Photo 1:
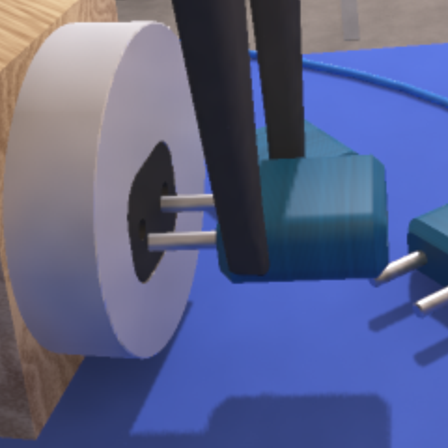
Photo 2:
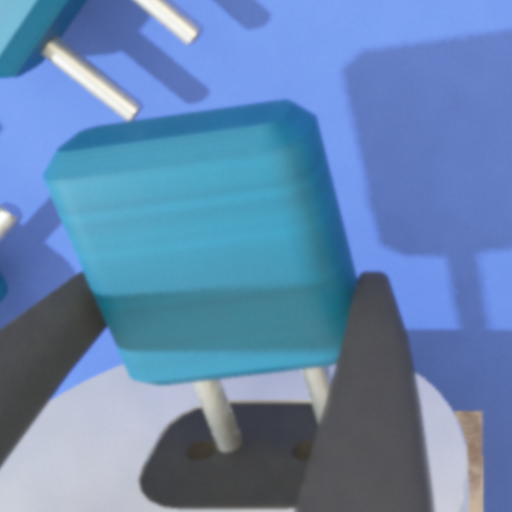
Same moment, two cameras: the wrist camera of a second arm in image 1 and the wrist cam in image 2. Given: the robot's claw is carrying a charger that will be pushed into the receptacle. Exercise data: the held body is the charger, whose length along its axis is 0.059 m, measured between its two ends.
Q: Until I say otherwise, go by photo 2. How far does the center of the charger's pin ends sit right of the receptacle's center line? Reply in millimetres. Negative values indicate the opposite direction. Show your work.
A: Tip at (282, 440), receptacle at (254, 450)
Gap along the axis ≈ 1.7 mm
Pushed straight in, it lands at (284, 447)
Its miss has a component of 29.9 px right
Scale that way ≈ 5.81 px/mm
Offset = 29.9 / 5.81 = 5.1 mm
Answer: 5.1
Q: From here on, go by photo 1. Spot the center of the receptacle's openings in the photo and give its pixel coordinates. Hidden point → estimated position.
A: (153, 210)
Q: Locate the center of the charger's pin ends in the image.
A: (154, 223)
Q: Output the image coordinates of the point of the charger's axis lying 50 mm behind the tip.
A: (351, 214)
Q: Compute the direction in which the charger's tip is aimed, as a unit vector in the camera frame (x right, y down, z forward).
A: [-0.99, 0.07, 0.13]
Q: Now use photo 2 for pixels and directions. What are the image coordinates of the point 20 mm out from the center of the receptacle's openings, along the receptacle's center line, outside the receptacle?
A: (237, 357)
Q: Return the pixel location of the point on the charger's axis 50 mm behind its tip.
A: (195, 181)
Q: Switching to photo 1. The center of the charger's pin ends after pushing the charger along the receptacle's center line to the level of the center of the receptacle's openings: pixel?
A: (148, 222)
